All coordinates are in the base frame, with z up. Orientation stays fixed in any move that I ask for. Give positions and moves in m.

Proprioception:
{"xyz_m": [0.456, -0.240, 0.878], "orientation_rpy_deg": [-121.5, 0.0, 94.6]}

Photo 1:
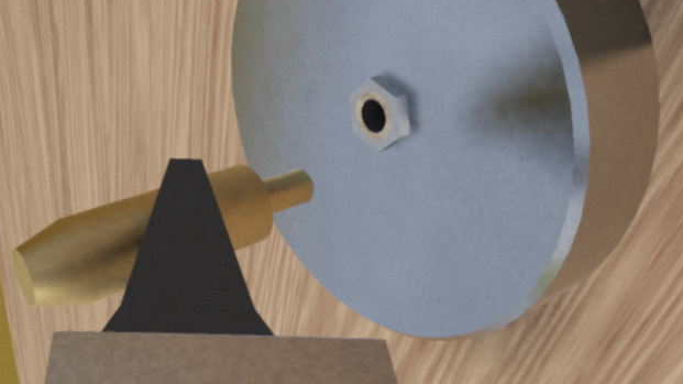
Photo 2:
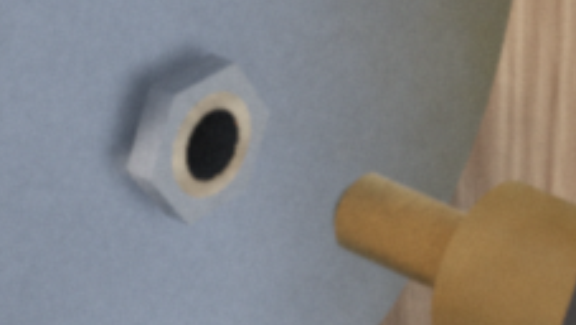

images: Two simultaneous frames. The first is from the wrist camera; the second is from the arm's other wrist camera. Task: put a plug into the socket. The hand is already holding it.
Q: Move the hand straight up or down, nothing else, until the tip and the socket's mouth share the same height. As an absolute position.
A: [0.456, -0.240, 0.860]
